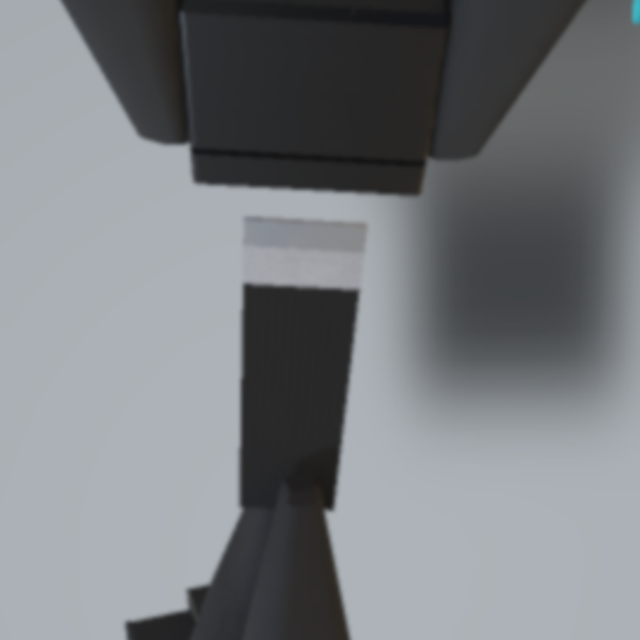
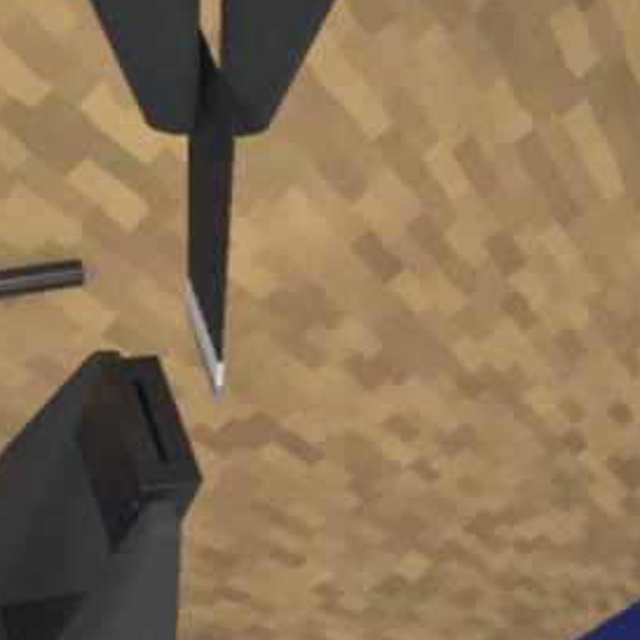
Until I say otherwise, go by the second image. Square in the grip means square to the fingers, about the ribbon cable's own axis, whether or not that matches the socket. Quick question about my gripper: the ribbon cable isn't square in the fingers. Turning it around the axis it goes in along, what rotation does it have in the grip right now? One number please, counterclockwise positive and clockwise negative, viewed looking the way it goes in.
17°

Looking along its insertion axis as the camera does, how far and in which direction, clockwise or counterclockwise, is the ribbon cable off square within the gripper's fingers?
It's 17° counterclockwise off square in the fingers.

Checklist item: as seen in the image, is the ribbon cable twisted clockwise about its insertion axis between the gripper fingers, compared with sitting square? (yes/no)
No

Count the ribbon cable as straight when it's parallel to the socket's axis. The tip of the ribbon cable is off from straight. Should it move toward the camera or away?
toward

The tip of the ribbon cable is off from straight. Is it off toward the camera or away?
away

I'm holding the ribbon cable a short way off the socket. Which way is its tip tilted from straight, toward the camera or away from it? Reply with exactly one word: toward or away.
away

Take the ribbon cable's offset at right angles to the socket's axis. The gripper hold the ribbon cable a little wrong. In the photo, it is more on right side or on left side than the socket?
Right side

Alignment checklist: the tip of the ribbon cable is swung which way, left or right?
right

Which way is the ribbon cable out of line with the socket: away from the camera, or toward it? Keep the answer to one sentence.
It is out of line away from the camera.

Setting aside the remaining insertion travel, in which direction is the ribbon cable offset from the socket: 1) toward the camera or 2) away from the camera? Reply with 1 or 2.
2

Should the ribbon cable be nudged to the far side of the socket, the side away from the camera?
No
